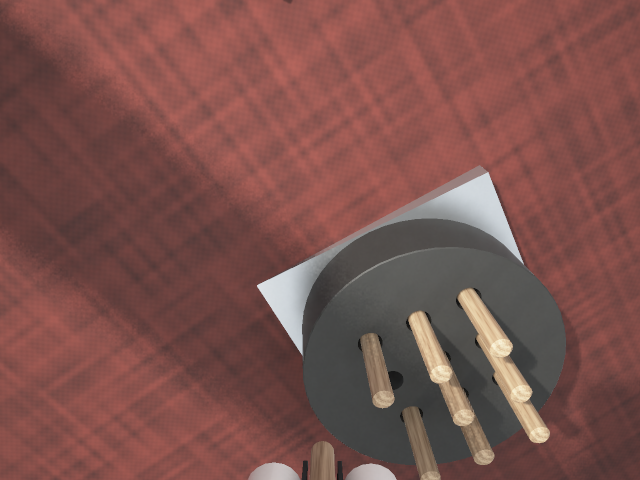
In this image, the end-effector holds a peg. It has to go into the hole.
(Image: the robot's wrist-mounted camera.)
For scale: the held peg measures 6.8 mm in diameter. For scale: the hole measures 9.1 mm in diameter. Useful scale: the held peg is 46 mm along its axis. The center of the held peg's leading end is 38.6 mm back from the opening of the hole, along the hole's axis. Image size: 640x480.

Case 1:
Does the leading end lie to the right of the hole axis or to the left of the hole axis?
Left

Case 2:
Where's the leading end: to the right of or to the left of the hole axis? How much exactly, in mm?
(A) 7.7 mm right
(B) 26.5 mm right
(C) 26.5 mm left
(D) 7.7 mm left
C

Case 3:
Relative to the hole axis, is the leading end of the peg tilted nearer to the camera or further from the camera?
Further

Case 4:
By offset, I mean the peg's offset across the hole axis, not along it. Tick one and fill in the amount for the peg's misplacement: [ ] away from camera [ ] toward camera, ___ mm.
Toward camera, 11.1 mm

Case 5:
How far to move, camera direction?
11.1 mm away from the camera.
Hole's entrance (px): (391, 380)
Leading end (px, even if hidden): (322, 450)
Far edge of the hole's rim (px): (392, 390)
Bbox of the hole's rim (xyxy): [379, 371, 403, 390]
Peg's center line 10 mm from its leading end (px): (322, 468)
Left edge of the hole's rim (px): (379, 382)
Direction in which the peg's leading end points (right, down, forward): [0.01, -0.04, 1.00]
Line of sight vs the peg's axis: 25.9°
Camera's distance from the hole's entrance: 19.1 cm
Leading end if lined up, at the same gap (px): (414, 464)
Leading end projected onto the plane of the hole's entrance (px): (317, 368)
